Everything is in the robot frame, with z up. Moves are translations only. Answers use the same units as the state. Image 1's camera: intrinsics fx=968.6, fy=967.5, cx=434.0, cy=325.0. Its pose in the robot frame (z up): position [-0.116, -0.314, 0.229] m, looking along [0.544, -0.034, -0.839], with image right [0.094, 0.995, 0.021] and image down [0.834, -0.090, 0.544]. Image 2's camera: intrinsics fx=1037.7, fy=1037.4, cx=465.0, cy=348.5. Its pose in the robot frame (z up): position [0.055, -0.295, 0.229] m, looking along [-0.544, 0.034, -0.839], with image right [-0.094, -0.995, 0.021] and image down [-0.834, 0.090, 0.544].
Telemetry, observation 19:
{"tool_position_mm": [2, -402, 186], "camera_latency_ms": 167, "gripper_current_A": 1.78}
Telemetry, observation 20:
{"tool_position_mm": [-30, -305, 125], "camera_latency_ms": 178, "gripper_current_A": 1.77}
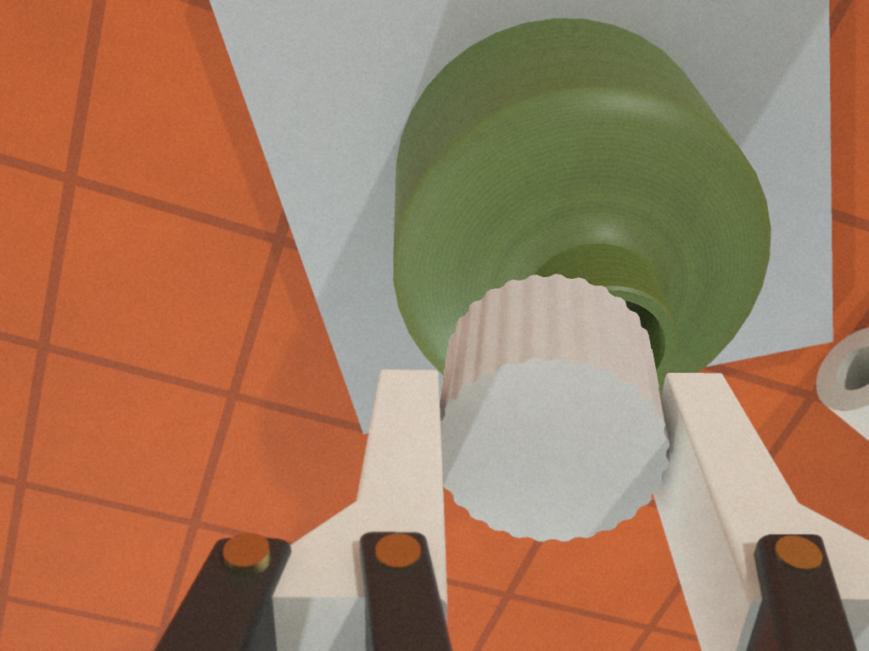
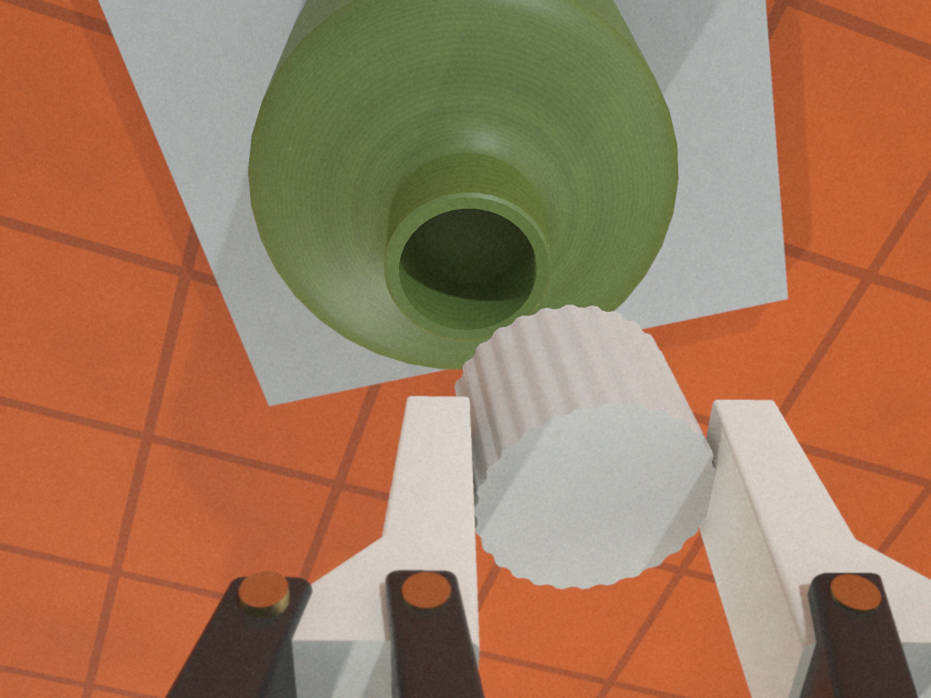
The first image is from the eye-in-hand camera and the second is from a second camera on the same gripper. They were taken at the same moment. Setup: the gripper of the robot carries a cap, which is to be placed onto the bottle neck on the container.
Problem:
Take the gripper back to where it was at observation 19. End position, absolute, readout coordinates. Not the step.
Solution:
[2, -402, 186]
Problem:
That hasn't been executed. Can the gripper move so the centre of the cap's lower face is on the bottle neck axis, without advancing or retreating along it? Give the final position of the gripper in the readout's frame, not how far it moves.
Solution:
[-19, -293, 125]
